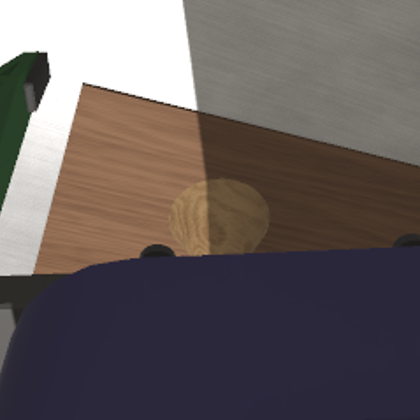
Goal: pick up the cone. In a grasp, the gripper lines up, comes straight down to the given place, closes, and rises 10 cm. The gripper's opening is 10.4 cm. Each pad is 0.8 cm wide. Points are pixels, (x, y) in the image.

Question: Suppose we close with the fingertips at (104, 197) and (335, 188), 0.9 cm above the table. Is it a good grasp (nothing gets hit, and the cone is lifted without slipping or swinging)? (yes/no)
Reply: no
